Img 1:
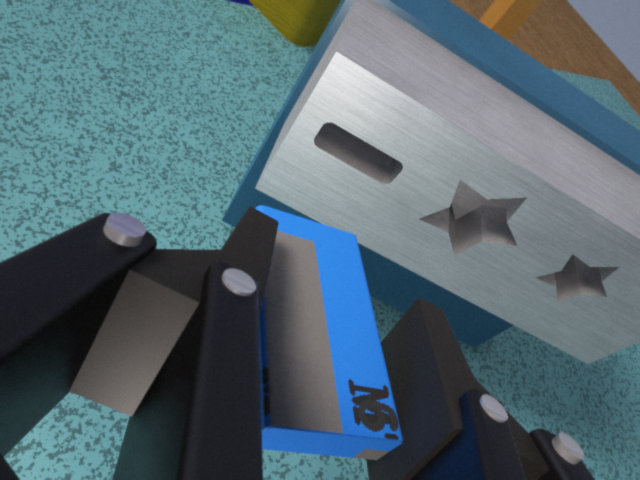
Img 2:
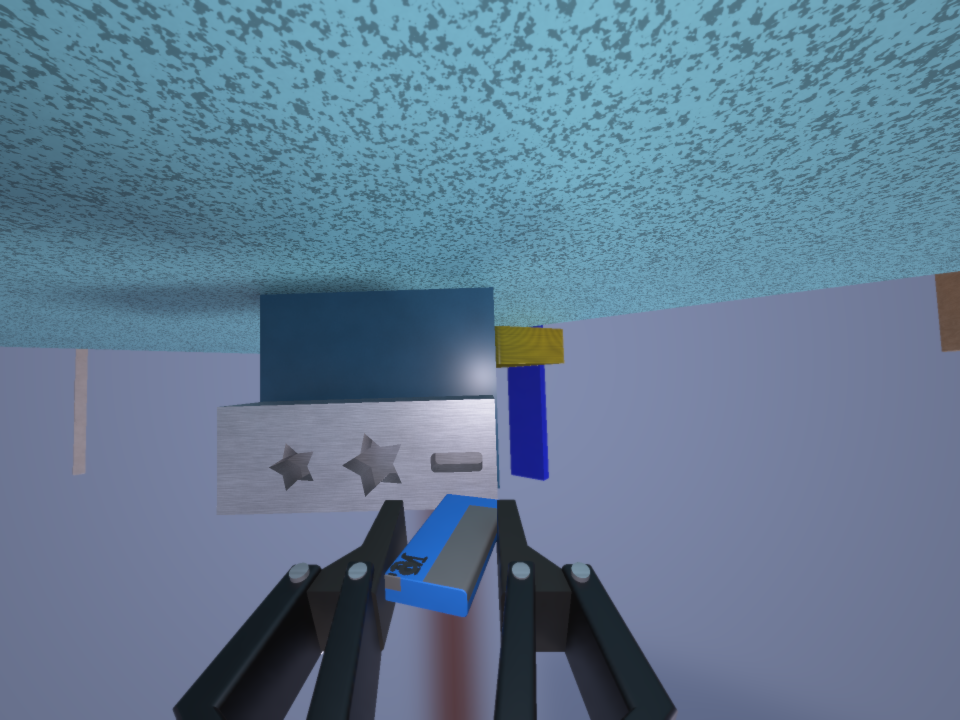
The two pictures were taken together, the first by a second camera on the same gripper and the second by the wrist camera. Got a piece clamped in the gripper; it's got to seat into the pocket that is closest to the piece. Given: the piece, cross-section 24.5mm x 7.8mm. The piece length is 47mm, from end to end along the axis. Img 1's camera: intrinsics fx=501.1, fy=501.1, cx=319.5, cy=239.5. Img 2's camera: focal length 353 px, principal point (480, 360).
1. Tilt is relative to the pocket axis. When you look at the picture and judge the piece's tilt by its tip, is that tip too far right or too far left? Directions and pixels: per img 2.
The tip is too far right.

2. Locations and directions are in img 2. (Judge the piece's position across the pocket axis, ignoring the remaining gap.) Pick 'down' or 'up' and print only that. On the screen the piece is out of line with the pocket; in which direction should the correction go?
up

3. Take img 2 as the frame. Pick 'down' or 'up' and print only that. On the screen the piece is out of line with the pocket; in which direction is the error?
down

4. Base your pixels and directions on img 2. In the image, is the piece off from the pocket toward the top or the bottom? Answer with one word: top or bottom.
bottom

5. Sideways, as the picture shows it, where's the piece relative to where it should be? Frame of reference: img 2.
Too far right

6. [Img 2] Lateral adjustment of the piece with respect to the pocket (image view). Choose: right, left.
Left

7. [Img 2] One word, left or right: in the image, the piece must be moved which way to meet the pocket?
left

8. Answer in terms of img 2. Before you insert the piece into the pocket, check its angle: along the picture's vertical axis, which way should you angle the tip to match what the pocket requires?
Down

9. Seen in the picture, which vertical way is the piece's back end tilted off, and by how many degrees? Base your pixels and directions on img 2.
Down, 9°
